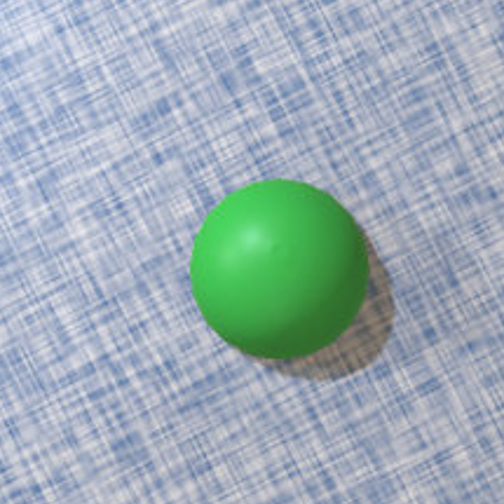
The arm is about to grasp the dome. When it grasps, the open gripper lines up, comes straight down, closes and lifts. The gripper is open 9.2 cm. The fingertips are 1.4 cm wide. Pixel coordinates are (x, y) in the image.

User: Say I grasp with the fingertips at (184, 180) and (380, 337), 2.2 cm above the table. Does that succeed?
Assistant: No
